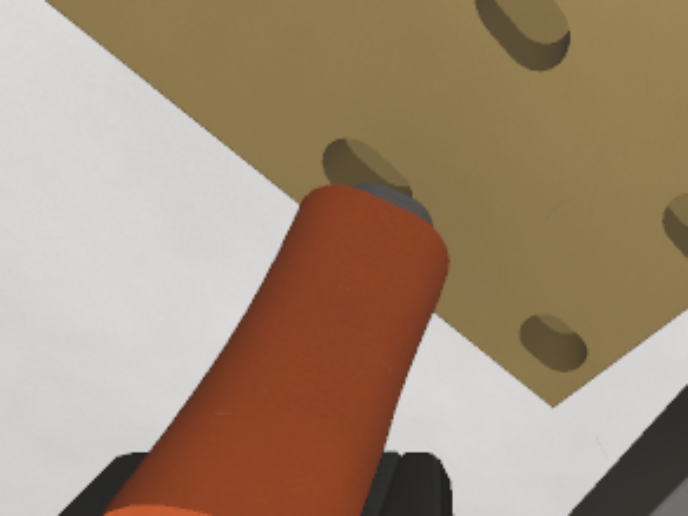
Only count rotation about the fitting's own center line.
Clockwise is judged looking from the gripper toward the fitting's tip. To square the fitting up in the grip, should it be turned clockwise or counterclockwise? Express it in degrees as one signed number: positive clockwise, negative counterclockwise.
-30
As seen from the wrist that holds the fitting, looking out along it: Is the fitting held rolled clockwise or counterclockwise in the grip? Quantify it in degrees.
30 deg clockwise
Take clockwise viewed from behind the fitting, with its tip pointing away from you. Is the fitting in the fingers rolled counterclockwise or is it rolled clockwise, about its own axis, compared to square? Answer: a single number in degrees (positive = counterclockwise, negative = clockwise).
-30
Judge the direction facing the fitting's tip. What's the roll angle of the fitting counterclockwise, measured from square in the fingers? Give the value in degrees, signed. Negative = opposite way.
30
